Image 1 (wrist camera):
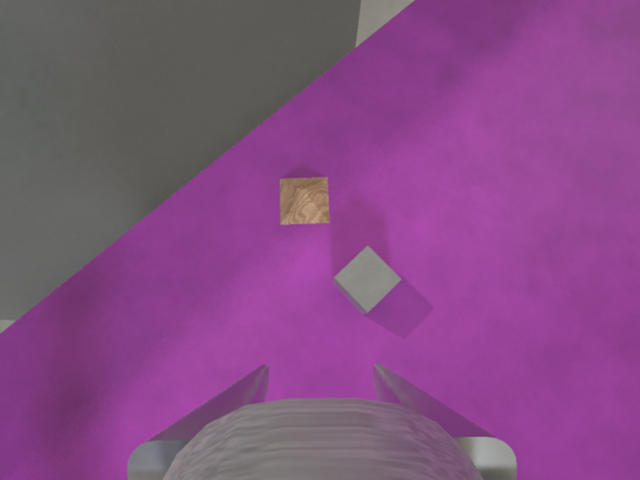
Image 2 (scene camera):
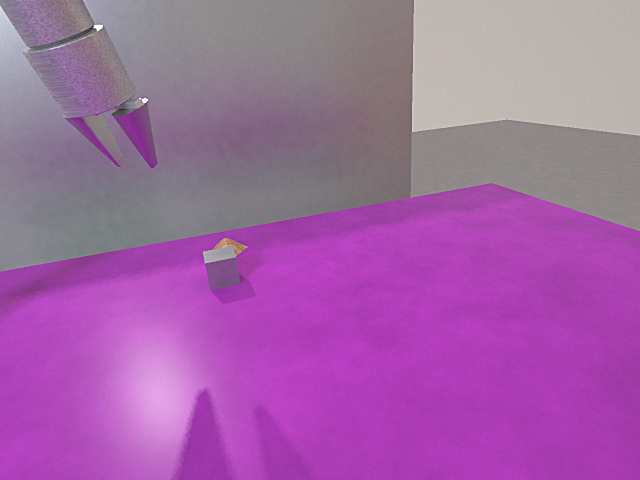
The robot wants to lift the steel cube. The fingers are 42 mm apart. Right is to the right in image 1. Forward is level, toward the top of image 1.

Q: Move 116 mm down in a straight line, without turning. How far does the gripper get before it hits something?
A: All the way
